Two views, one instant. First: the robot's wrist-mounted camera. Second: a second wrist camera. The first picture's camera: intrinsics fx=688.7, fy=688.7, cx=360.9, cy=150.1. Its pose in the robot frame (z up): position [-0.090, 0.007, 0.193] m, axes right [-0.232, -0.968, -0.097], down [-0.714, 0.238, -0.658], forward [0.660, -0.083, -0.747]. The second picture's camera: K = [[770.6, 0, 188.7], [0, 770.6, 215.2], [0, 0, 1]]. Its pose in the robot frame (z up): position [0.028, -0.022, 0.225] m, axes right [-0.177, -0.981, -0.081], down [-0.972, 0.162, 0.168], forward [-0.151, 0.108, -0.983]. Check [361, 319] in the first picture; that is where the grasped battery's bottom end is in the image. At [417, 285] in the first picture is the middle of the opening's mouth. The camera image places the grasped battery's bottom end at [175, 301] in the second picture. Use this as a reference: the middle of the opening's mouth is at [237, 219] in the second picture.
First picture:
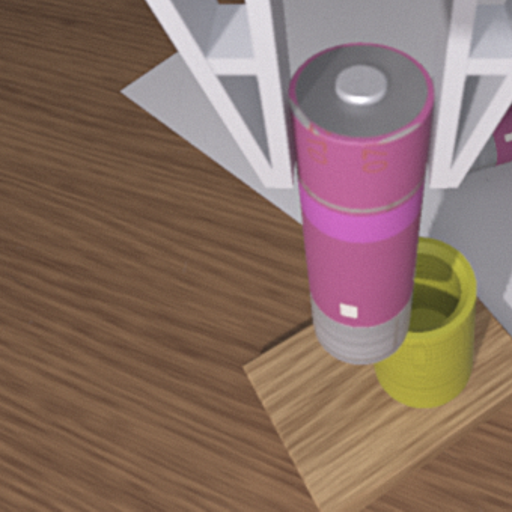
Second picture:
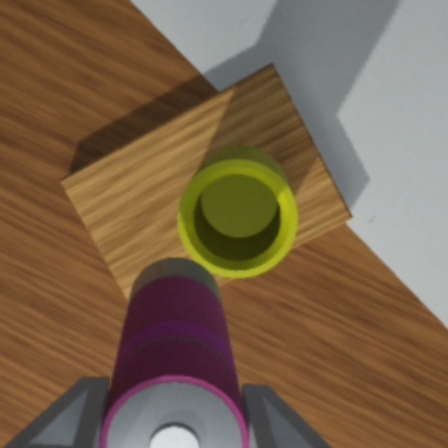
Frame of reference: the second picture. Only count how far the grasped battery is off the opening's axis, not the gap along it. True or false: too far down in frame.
True
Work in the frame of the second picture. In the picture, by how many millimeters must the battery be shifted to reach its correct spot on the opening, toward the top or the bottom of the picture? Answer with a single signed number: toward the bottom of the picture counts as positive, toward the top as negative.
-16.4 mm
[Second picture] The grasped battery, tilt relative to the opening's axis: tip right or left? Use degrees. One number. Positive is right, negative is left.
-5.6
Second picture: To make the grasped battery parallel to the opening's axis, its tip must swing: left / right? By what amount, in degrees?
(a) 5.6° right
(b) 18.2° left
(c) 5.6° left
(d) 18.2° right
a
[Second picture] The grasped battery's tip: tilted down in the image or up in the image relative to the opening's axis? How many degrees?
0.6° up
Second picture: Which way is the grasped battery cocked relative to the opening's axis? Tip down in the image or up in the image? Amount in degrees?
0.6° up
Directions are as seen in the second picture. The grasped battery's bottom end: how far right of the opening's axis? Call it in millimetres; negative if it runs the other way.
-13.6
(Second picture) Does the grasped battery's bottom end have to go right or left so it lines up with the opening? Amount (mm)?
13.6 mm right
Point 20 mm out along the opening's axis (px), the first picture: [414, 240]
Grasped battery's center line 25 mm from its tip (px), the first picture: [361, 258]
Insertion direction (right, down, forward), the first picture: [0.10, 0.66, 0.75]
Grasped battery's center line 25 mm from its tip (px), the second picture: [175, 337]
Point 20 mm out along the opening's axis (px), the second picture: [235, 235]
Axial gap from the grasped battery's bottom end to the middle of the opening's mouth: 16.0 mm
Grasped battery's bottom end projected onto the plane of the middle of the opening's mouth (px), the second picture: [181, 283]
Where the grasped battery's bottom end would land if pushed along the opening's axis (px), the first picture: [367, 351]
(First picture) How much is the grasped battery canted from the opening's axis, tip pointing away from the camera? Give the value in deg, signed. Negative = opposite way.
0.8
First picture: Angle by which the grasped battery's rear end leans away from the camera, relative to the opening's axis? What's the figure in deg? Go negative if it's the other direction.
-0.8
